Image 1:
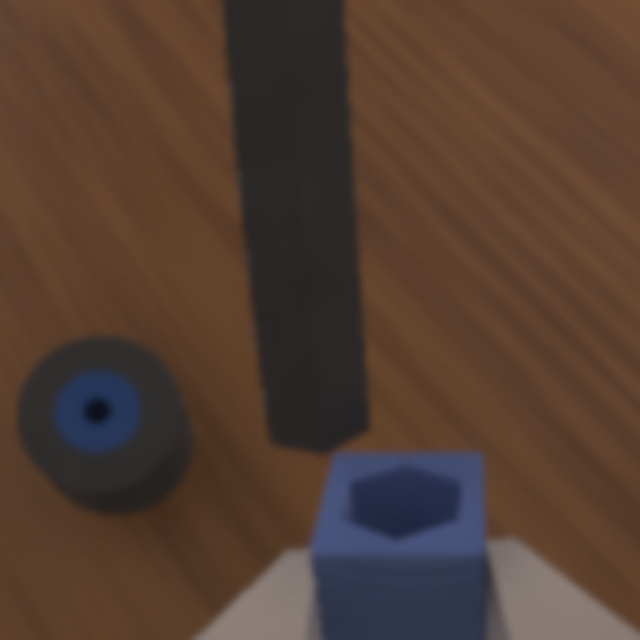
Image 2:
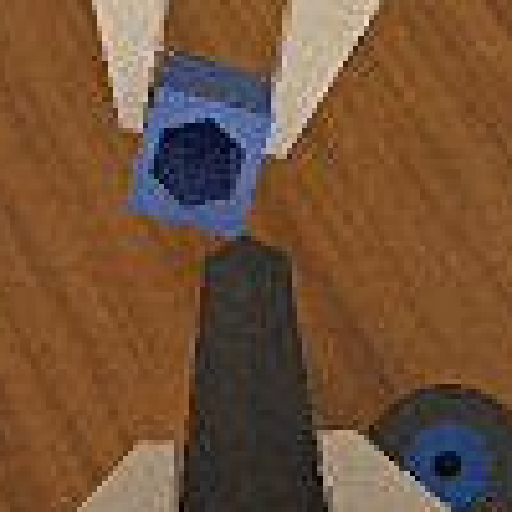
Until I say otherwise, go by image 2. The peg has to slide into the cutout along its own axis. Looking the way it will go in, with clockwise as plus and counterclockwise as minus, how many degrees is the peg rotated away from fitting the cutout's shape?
-17.2°
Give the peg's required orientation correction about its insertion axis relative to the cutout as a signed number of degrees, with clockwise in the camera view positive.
17.2°
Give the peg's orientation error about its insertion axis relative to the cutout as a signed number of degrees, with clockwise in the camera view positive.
-17.2°
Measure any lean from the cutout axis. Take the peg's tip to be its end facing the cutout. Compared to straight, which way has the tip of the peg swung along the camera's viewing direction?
Away from the camera
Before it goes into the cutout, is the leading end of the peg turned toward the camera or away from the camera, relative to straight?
away
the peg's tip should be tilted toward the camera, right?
yes
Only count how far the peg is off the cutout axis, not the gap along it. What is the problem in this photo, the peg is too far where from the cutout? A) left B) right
B
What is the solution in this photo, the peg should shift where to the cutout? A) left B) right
A
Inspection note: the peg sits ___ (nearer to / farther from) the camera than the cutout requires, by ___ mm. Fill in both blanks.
Farther from, 20.5 mm
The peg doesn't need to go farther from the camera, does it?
No, it doesn't.
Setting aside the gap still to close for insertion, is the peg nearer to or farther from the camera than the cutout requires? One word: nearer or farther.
farther
